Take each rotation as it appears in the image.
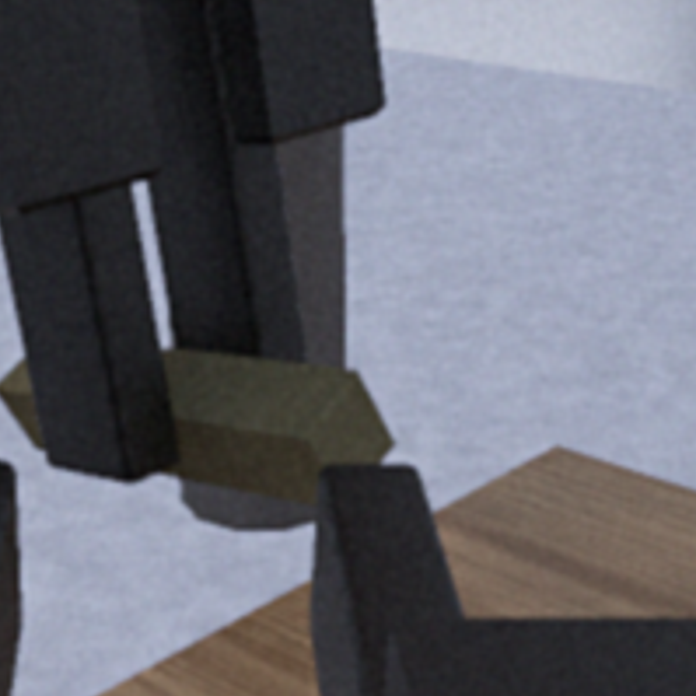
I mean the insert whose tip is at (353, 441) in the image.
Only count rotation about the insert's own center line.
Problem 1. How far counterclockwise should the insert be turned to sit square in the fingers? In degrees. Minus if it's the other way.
-24
